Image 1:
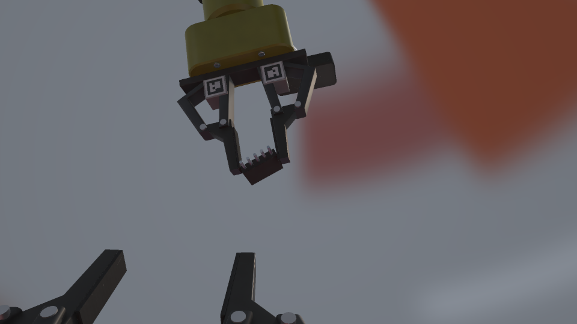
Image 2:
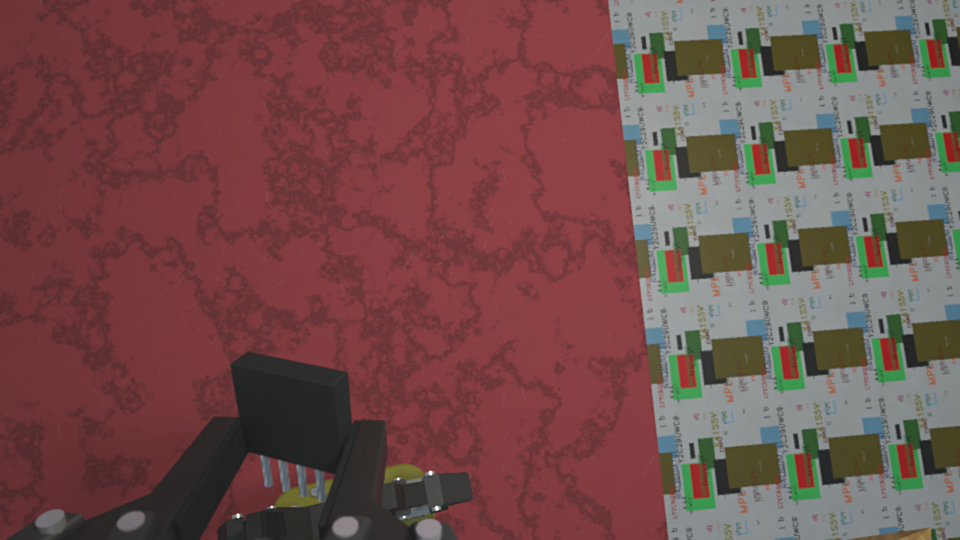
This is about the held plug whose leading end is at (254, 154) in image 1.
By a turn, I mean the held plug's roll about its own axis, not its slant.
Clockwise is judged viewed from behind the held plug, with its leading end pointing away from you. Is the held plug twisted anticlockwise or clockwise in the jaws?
clockwise

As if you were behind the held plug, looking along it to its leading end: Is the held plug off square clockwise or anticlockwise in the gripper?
clockwise

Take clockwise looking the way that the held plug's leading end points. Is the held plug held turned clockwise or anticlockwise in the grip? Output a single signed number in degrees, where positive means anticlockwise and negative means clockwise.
-17

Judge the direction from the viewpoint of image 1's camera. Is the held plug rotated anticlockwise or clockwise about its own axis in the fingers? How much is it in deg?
17° anticlockwise
